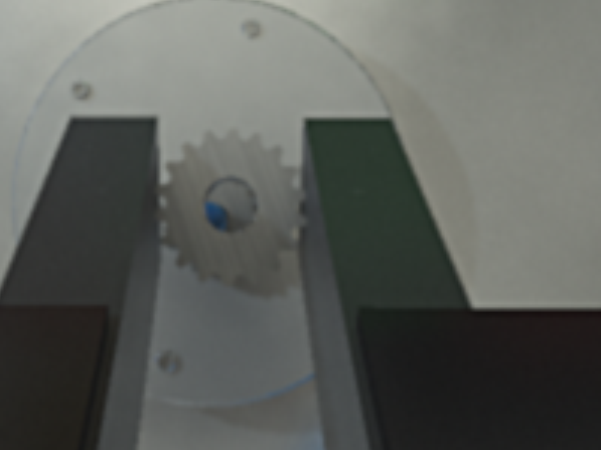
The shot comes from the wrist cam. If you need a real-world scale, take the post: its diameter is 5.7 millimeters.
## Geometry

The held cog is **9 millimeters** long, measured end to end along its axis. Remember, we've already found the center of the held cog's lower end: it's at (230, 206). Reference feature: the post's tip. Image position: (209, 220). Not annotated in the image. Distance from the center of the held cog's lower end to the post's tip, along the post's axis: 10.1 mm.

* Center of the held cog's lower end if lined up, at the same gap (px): (208, 220)
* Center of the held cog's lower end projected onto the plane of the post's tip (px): (230, 208)
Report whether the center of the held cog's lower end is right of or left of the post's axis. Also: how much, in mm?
Right, 3.4 mm
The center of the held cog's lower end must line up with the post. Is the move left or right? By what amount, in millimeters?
Left, 3.4 mm
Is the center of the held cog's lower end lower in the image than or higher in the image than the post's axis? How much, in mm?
Higher, 1.9 mm
